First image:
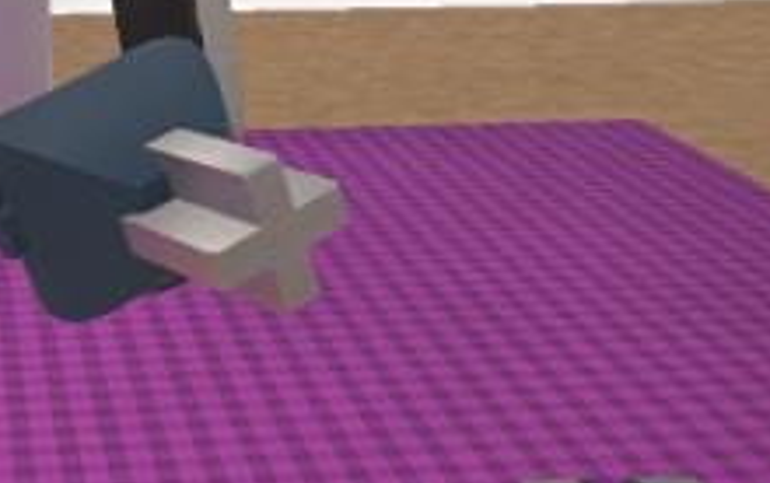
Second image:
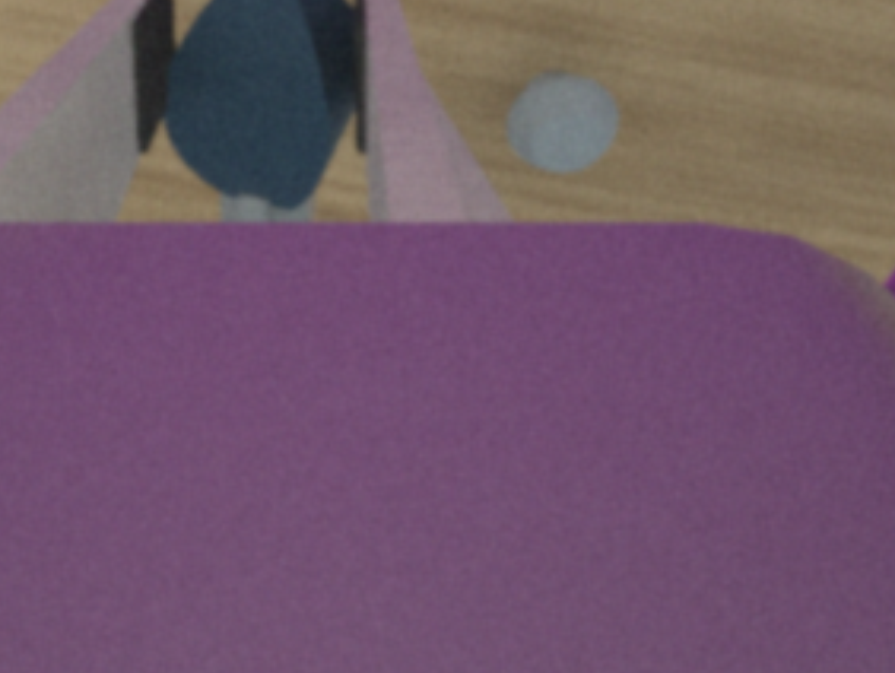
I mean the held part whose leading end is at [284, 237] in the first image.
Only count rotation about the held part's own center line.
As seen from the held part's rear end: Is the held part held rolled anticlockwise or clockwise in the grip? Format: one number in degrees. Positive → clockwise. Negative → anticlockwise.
16
